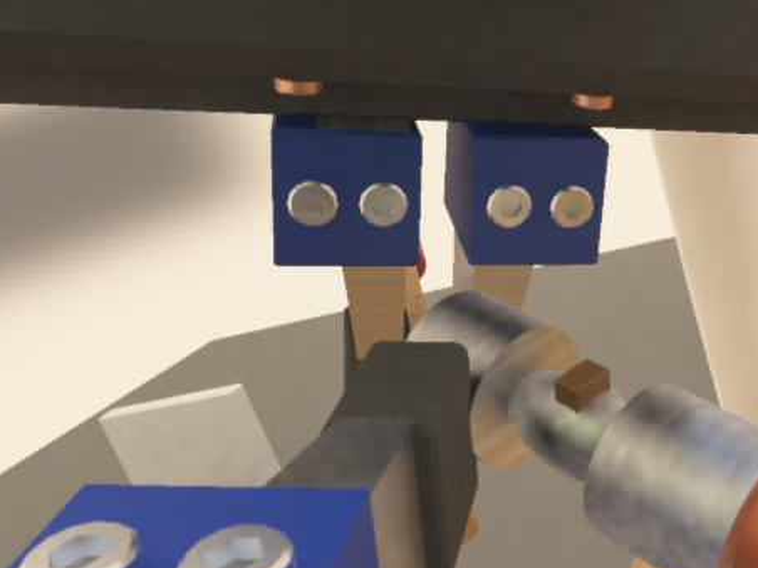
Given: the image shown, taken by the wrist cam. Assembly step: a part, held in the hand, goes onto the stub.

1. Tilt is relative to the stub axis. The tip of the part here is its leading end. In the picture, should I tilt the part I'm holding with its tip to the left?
No

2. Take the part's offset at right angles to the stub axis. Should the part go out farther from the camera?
Yes

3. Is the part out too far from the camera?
No

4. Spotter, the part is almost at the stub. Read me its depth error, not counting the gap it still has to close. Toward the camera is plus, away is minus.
+29.3 mm
